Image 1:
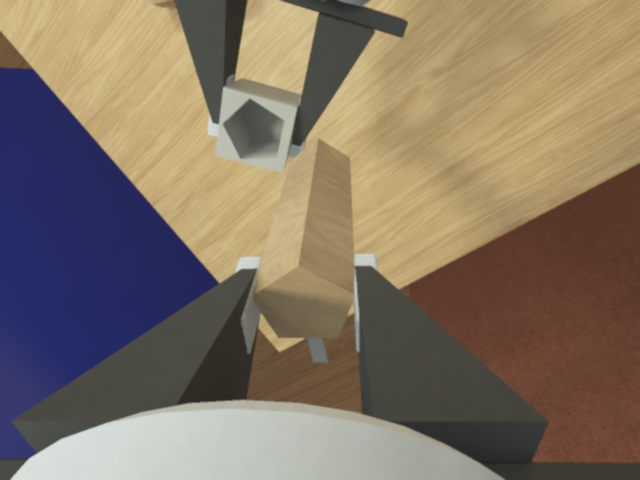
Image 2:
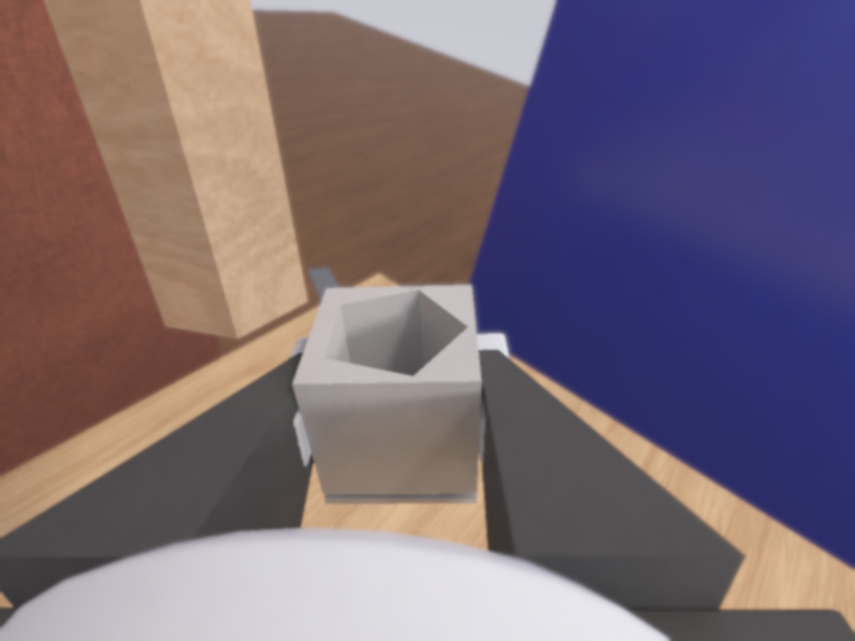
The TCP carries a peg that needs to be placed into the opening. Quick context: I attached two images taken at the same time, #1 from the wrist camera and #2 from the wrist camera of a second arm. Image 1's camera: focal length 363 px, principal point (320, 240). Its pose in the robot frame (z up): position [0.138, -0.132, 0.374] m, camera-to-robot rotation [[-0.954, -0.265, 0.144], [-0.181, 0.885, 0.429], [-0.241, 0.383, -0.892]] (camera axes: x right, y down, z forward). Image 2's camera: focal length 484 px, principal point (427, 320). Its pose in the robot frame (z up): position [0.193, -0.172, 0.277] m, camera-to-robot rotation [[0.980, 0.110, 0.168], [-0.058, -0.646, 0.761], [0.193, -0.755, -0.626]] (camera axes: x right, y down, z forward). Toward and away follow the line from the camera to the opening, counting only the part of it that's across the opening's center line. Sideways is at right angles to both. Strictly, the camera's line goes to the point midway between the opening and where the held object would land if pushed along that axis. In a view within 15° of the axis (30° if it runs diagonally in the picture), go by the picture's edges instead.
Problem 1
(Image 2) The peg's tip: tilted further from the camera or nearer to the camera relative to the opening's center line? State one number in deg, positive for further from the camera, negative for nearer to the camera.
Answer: -4.9
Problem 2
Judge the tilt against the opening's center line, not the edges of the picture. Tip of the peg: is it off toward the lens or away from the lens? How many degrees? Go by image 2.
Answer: Toward the lens, 4.9°
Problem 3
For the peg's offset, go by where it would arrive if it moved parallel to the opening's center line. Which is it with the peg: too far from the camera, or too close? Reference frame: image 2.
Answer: Too far from the camera, 18.2 mm.
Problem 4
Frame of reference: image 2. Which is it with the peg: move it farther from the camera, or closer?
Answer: Move it closer to the camera, 18.2 mm.
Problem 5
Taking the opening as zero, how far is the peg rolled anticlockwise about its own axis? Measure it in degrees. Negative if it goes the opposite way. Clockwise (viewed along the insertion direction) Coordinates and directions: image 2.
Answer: 0.6
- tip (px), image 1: (320, 168)
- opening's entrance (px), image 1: (254, 132)
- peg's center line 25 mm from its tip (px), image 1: (317, 192)
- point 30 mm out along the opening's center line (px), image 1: (240, 151)
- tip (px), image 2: (239, 303)
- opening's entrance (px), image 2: (393, 328)
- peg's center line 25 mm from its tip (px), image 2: (207, 186)
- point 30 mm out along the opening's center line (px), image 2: (378, 180)
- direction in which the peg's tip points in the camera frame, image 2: [0.04, 0.86, 0.51]
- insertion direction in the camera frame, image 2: [0.04, 0.81, 0.59]
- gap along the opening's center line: 1.4 mm
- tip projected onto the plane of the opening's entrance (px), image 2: (241, 308)
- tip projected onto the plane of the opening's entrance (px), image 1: (320, 167)
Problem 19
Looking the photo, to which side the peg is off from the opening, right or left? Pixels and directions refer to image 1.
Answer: Right
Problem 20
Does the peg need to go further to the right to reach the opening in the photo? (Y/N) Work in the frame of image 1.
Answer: N
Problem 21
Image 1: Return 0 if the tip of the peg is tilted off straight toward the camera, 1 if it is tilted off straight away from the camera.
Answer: 0
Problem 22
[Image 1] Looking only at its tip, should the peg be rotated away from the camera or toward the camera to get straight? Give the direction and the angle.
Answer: Away from the camera, 5.0°
